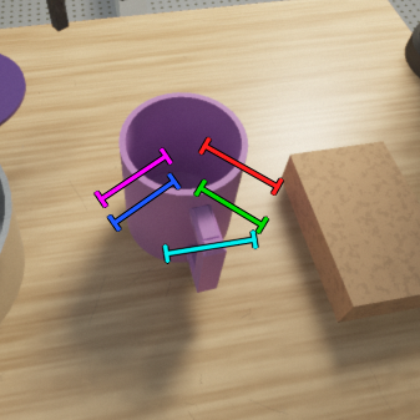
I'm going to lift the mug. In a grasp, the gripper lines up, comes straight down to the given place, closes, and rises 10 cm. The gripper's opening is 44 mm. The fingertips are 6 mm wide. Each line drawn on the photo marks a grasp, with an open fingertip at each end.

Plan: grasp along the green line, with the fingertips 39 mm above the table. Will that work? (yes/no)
yes
